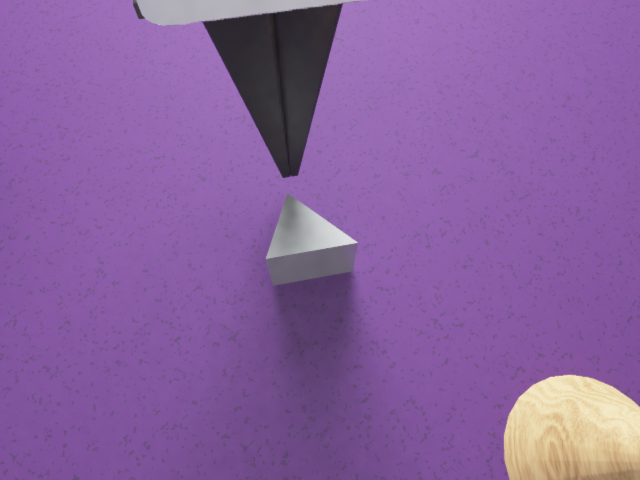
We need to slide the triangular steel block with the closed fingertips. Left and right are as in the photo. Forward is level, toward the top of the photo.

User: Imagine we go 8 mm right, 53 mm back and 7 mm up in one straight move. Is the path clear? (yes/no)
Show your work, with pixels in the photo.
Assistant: Path of the gripper's tip: (288, 166) to (299, 249)
Height above the table: 16 mm to 23 mm
After 21 mm, a finger hits the triangular steel block at (287, 193).
Answer: no
